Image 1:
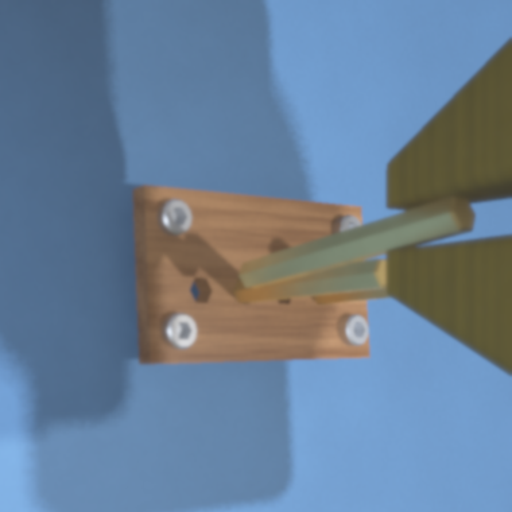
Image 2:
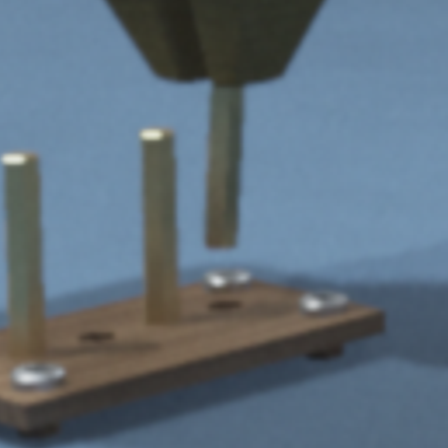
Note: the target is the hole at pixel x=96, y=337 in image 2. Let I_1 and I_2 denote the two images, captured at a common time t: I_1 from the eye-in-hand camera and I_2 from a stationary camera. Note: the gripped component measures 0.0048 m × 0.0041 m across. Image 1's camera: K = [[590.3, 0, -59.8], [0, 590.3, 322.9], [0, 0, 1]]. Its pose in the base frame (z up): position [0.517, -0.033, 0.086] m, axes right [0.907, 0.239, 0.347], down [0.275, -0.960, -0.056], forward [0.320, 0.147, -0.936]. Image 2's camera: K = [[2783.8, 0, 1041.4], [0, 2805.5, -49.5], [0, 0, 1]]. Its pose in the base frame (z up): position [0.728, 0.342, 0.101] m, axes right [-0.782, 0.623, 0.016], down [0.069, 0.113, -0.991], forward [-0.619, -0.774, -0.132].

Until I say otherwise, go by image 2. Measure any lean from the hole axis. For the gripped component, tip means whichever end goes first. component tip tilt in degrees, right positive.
-4

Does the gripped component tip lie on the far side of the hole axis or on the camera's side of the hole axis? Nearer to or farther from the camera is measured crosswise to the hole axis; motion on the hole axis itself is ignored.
Far side

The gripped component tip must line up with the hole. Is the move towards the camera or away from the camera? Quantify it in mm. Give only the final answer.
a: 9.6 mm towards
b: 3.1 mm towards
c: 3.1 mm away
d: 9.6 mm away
a

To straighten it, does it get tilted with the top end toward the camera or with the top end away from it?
Top away

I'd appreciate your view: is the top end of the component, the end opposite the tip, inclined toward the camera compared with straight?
Yes

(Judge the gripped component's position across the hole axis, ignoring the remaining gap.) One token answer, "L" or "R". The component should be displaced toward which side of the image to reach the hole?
L
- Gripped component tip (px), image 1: (248, 276)
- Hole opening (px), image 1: (283, 292)
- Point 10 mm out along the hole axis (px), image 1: (335, 286)
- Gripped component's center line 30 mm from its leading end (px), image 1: (462, 214)
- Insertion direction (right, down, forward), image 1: [-0.35, 0.06, 0.94]
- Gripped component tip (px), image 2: (220, 246)
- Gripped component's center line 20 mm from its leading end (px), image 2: (227, 96)
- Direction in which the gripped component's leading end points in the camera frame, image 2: [-0.10, 0.98, 0.20]
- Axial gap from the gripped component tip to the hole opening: 8.4 mm
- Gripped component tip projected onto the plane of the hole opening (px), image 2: (221, 309)
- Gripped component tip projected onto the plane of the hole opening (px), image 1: (208, 282)

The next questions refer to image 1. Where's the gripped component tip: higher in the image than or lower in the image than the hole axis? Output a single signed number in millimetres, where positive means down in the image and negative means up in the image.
-3.7

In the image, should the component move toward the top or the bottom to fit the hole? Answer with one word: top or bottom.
bottom
